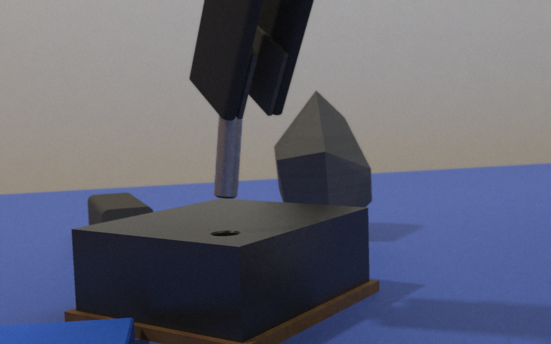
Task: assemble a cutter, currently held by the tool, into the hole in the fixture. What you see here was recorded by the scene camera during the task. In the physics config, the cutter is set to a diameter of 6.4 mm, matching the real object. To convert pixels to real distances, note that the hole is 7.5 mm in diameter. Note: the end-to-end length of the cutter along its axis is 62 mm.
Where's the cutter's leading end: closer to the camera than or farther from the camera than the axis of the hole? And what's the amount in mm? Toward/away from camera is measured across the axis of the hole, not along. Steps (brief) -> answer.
Lower end at (225, 197), hole at (225, 233)
Gap along the axis ≈ 9.8 mm
Pushed straight in, it lands at (226, 232)
Its miss has a component of 0.5 px farther from the camera
Scale that way ≈ 0.65 px/mm
Offset = 0.5 / 0.65 = 0.8 mm
Answer: 0.8 mm farther

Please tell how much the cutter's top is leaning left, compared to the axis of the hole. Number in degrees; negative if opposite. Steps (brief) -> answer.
Lower end at (225, 197)
20 mm back along its center line: (230, 123)
If it were straight, that would be at (222, 123)
The difference has a component of 7.5 px right
At about 3.72 px/mm, that's 7.5 / 3.72 = 2.0 mm
Its top leans asin(2.0 / 20) = 6° that way, so its lower end points left
Answer: -6

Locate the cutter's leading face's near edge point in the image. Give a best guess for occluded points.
(225, 198)

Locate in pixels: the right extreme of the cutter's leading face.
(234, 197)

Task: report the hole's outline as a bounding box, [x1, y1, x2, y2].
[211, 230, 239, 235]

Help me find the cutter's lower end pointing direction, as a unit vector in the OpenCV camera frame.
[-0.07, 0.99, 0.10]

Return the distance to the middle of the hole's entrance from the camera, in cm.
20.4 cm

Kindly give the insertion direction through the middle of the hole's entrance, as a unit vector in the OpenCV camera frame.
[0.03, 0.99, 0.10]

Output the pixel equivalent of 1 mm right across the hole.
3.7

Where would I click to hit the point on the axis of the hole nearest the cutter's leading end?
(224, 197)
